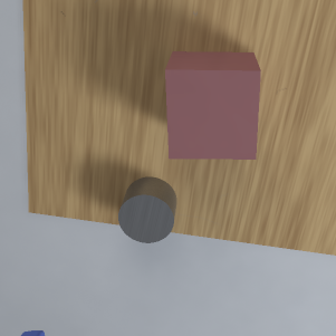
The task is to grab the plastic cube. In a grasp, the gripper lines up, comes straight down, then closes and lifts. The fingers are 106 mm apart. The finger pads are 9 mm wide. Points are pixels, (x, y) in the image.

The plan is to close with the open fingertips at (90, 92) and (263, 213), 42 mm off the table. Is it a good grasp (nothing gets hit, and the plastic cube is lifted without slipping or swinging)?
No.
